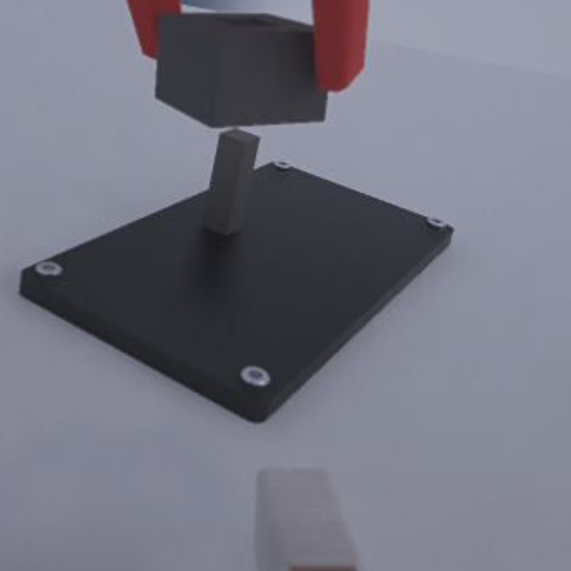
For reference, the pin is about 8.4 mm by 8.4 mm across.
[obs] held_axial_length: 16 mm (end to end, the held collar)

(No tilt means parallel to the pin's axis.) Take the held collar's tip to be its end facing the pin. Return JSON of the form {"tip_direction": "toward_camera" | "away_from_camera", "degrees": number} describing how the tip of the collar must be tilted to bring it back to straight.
{"tip_direction": "away_from_camera", "degrees": 3}
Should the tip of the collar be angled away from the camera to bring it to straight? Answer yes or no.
yes
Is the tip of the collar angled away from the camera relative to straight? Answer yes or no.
no
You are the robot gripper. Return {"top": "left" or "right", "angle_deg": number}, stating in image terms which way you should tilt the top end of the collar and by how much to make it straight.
{"top": "right", "angle_deg": 6}
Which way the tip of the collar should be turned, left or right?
It should be turned to the left.
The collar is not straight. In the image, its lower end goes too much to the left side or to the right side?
right
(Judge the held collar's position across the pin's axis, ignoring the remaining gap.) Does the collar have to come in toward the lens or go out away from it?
out
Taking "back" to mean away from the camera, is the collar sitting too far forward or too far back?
too far forward
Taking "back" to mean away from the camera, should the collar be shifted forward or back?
back
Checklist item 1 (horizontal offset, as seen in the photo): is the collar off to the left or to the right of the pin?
Left
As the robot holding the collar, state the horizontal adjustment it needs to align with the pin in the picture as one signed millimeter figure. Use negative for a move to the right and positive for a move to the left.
-1.8 mm
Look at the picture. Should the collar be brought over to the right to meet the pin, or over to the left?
right
